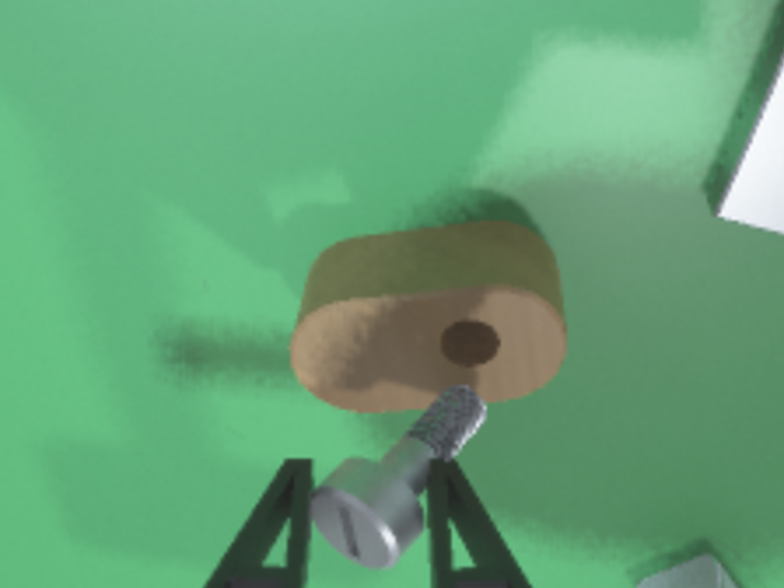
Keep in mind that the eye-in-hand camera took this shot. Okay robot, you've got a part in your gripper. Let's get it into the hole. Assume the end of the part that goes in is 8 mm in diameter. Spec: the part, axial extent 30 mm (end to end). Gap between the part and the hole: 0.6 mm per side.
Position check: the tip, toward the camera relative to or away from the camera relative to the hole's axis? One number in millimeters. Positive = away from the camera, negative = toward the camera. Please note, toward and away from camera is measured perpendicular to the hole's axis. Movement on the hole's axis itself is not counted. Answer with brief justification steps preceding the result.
Tip at (466, 403), hole at (469, 343)
Gap along the axis ≈ 3.8 mm
Pushed straight in, it lands at (466, 387)
Its miss has a component of 43.5 px away from the camera
Scale that way ≈ 4.95 px/mm
Offset = 43.5 / 4.95 = 8.8 mm
=> +8.8

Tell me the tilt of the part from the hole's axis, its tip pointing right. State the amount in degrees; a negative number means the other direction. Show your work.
Tip at (466, 403)
20 mm back along its center line: (391, 487)
If it were straight, that would be at (463, 500)
The difference has a component of 73.6 px left
At about 7.16 px/mm, that's 73.6 / 7.16 = 10.3 mm
Its tail end leans asin(10.3 / 20) = 31° that way, so its tip points right
=> +31

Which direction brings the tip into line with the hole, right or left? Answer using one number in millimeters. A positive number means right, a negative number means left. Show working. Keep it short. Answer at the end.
Tip at (466, 403), hole at (469, 343)
Gap along the axis ≈ 3.8 mm
Pushed straight in, it lands at (466, 387)
Its miss has a component of 2.3 px left
Scale that way ≈ 6.49 px/mm
Offset = 2.3 / 6.49 = 0.4 mm
=> +0.4

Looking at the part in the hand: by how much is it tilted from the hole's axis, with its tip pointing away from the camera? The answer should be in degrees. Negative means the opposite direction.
-2
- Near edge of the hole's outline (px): (470, 319)
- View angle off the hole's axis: 39°
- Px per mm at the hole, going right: 6.6
